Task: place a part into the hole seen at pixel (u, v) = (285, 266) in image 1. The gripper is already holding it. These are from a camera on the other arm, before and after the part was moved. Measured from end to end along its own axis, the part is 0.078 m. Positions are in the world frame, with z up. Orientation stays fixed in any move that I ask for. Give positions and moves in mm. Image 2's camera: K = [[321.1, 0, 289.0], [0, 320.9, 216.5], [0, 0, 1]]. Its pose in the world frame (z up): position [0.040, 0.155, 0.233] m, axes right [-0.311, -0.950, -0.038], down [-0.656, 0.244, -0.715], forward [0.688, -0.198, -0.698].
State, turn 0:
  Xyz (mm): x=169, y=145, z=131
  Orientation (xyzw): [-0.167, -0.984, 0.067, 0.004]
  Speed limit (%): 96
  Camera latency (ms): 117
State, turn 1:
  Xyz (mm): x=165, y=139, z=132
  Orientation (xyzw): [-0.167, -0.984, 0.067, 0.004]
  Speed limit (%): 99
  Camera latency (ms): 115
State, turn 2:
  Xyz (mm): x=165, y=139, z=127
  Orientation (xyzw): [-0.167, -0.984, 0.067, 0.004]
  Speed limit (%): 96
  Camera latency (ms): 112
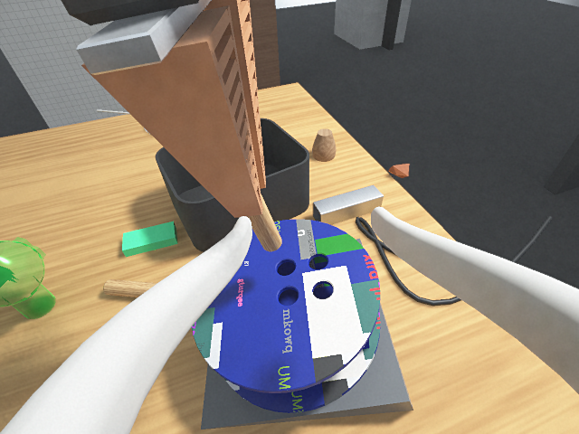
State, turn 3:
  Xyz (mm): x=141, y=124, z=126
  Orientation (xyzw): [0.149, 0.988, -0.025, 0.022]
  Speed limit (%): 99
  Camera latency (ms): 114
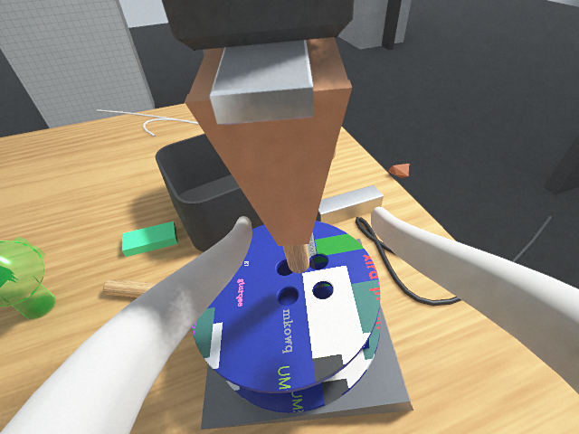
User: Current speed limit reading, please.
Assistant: 99%
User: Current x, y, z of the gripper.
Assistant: x=141, y=124, z=126
